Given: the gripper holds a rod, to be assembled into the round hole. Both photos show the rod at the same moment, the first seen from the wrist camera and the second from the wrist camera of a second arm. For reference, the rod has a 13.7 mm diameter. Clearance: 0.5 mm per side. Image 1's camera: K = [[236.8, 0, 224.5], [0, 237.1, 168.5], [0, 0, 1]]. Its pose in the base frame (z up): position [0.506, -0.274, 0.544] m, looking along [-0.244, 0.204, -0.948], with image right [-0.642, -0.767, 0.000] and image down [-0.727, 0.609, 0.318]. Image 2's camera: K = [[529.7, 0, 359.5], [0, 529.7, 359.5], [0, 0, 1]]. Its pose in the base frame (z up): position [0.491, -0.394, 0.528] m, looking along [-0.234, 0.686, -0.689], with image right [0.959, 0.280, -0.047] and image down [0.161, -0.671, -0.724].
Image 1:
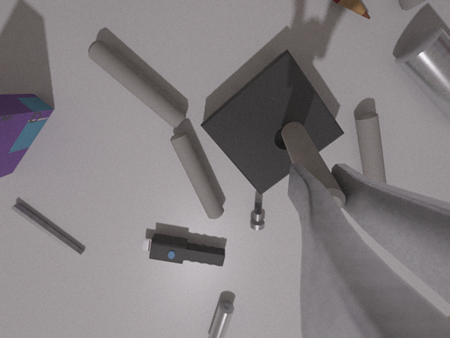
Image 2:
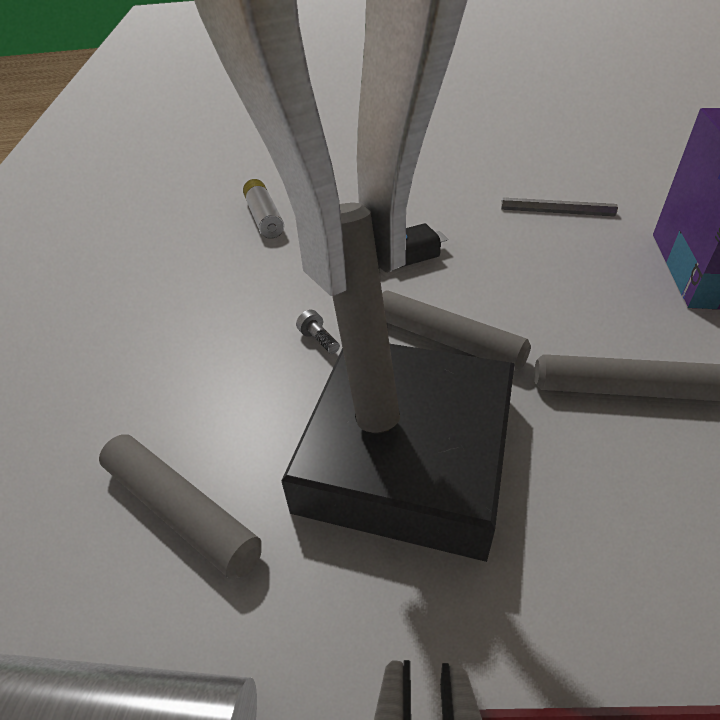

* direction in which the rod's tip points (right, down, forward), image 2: [0.15, 0.85, 0.50]
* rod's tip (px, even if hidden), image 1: (292, 131)
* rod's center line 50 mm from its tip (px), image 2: (354, 277)
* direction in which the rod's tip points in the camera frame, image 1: [0.04, -0.54, 0.84]
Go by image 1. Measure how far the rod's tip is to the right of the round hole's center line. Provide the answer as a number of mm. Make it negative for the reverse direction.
2.9
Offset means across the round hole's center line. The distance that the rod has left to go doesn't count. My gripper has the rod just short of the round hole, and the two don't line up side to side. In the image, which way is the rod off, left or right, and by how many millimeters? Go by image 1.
Right, 2.9 mm
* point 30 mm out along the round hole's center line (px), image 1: (300, 149)
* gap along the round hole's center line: 2.5 mm
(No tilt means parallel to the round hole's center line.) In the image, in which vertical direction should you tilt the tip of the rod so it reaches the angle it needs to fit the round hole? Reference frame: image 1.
Down
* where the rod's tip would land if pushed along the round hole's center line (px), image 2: (379, 428)
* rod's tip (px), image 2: (379, 423)
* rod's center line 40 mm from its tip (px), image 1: (308, 165)
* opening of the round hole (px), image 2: (377, 414)
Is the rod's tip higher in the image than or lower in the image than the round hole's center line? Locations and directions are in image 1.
higher
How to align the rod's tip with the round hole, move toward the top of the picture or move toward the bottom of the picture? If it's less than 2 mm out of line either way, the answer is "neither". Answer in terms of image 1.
down
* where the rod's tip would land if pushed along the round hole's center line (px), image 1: (291, 130)
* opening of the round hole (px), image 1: (285, 138)
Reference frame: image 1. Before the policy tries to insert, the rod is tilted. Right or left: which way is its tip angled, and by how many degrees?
Right, 2.2 degrees
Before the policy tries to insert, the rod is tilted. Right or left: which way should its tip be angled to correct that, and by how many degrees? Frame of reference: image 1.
Left, 2.2 degrees
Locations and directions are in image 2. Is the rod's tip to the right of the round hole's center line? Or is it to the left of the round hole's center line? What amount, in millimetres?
right, 0.5 mm
